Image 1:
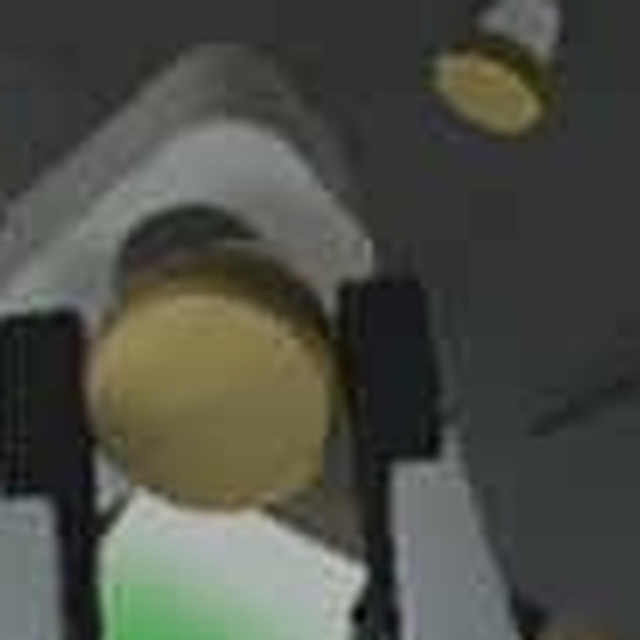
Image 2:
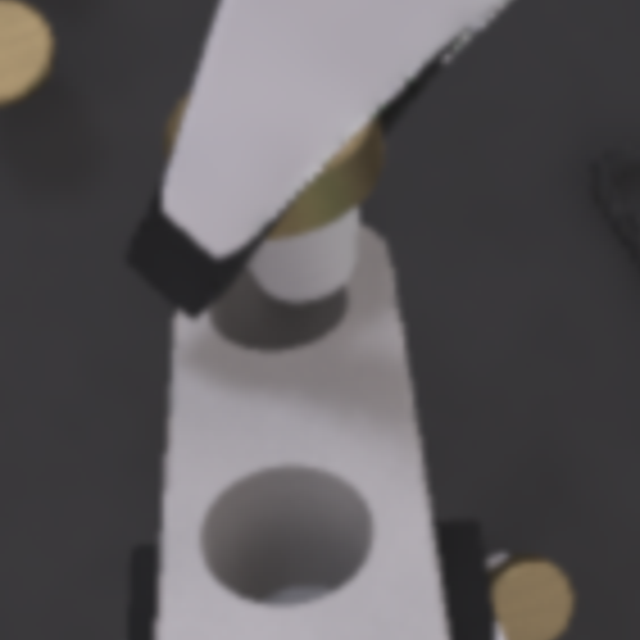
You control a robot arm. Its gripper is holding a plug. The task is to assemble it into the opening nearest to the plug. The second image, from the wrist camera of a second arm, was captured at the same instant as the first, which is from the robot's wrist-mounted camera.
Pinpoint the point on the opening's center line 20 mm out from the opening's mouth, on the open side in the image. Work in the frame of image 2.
(260,160)

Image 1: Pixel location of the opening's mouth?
(192,282)

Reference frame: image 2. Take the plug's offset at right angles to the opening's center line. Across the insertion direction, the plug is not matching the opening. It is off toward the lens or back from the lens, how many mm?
Back from the lens, 3.5 mm.

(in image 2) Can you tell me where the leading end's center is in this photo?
(305,263)

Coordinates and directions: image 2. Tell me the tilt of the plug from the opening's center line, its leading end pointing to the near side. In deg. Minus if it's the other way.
-7

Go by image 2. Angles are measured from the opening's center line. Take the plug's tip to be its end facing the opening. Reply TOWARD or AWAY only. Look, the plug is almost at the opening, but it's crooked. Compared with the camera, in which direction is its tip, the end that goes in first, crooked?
AWAY

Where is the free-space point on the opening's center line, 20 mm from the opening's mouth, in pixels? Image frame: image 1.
(191,372)

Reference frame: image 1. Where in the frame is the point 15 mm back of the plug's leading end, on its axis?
(221,364)

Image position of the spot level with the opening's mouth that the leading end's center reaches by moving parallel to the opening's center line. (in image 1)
(243,286)

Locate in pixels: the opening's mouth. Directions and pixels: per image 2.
(277,302)

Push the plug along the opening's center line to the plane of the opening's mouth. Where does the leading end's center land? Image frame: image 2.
(307,280)

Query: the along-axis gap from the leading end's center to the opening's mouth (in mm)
2.7

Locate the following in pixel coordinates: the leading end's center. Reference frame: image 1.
(244,296)

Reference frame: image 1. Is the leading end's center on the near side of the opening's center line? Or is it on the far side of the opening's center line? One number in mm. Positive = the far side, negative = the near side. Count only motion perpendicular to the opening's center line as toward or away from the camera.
0.5
